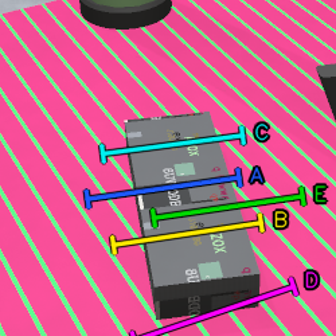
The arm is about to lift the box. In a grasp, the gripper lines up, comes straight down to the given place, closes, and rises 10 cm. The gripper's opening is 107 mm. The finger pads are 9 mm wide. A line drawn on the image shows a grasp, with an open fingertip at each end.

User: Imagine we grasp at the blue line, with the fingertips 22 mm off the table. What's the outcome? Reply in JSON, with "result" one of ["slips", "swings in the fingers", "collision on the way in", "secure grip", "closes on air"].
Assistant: {"result": "secure grip"}
